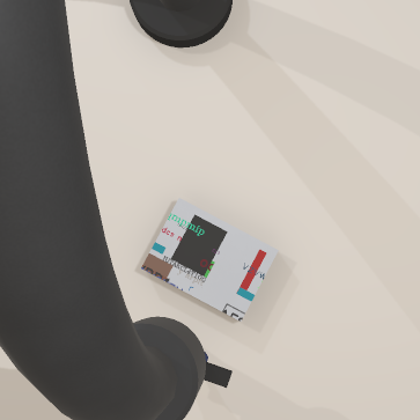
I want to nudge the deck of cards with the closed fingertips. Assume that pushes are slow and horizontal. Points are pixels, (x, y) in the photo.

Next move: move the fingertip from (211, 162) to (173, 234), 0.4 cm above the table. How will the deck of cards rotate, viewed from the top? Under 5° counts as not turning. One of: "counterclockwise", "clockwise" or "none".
counterclockwise

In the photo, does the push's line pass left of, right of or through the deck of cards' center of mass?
Left of it

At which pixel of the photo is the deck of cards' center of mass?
(210, 259)

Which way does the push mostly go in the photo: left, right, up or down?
down
